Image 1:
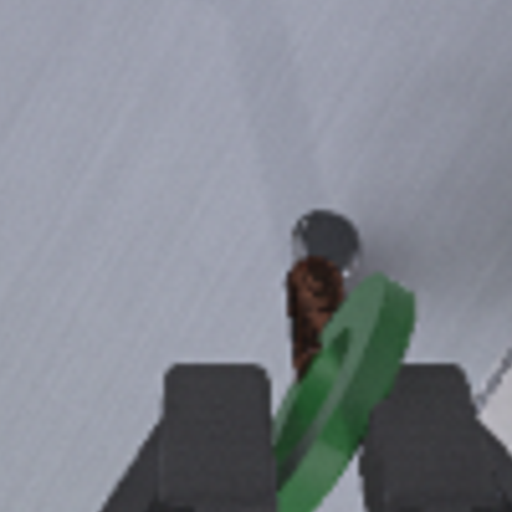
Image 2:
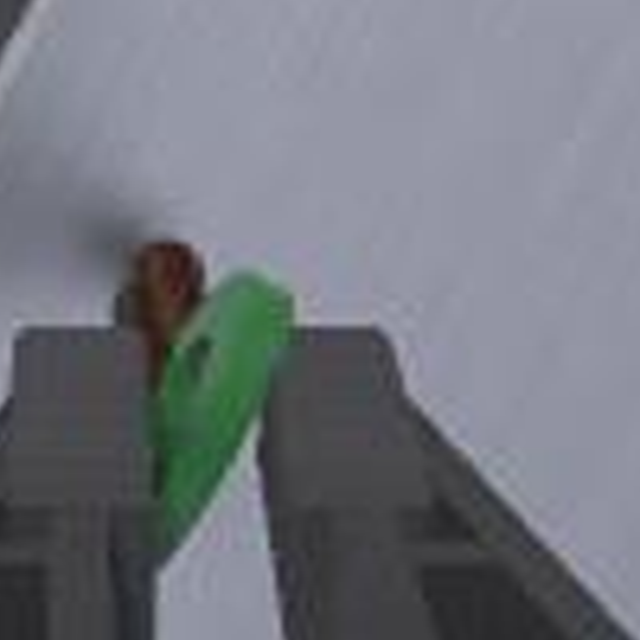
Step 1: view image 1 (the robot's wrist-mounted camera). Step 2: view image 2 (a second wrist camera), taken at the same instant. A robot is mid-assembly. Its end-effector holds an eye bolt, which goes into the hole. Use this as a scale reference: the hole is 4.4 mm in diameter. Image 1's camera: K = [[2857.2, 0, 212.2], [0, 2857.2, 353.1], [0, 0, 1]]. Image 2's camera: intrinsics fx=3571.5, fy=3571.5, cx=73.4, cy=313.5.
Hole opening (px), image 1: (325, 245)
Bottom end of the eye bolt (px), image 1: (313, 282)
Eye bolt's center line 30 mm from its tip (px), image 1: (331, 416)
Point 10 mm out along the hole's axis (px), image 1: (282, 279)
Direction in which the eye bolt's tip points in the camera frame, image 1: [0.00, -0.28, 0.96]
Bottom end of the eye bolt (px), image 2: (168, 271)
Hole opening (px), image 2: (152, 311)
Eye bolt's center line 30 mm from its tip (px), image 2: (184, 446)
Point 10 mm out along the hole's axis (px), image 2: (217, 365)
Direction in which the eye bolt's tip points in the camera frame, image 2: [0.00, -0.28, 0.96]
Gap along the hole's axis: 1 mm
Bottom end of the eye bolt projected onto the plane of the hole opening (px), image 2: (163, 268)
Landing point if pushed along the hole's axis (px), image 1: (316, 279)

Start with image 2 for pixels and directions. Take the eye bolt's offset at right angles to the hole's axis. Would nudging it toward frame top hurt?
Yes

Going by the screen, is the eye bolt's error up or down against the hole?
The error is up on the screen.
